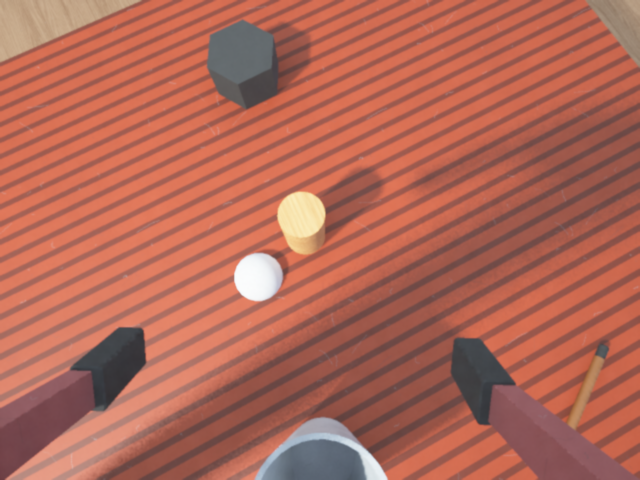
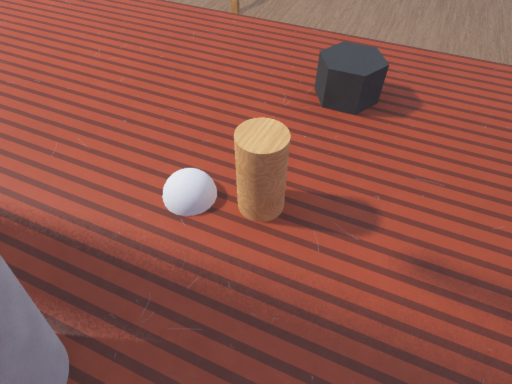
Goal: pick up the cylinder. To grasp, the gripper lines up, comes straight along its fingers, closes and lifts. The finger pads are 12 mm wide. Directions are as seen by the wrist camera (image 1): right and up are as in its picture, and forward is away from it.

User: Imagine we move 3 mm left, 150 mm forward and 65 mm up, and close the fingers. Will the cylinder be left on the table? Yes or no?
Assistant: No

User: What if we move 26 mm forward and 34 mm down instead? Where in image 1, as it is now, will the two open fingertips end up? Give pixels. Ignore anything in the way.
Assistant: (172, 410) and (431, 419)

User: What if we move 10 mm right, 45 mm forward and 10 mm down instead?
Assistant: (208, 343) and (442, 350)

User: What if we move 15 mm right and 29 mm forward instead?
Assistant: (210, 328) and (465, 336)

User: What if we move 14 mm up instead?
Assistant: (145, 307) and (451, 316)

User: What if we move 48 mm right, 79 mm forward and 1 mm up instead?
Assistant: (293, 306) and (492, 312)

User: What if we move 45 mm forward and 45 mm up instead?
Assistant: (186, 224) and (420, 230)

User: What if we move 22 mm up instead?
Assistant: (145, 285) and (451, 294)

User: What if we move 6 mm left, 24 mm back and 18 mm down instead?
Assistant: (91, 427) and (456, 441)
